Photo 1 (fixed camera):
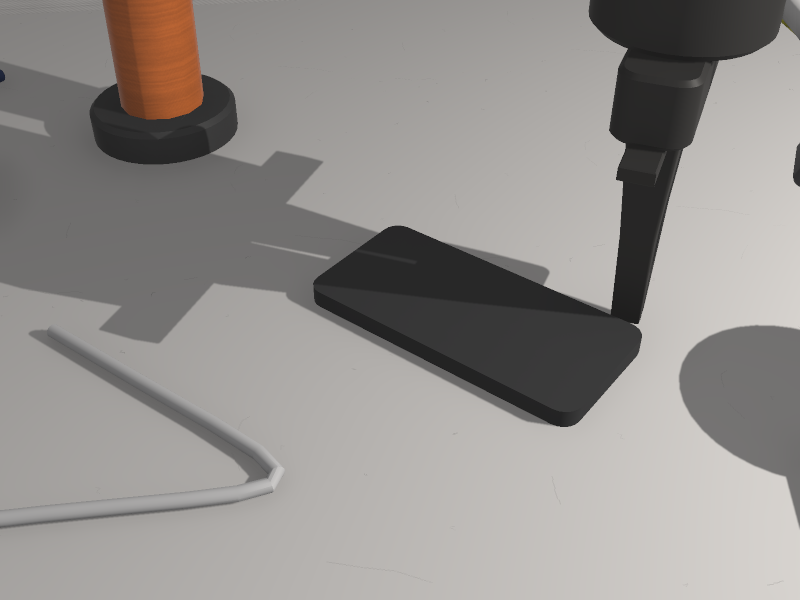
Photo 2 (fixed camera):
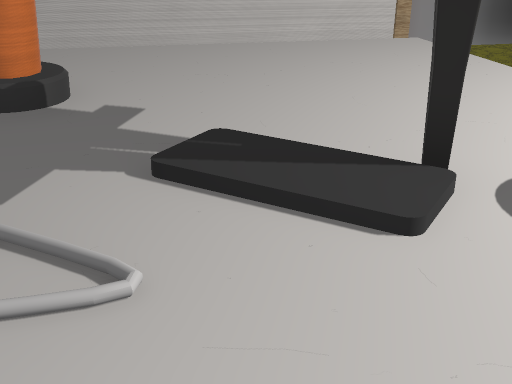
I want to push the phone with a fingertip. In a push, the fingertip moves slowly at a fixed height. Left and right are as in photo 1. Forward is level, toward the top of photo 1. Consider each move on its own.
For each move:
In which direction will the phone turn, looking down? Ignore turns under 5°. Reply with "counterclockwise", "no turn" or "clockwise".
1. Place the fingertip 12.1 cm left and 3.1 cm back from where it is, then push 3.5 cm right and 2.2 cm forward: no turn
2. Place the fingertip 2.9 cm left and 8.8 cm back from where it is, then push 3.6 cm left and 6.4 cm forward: no turn
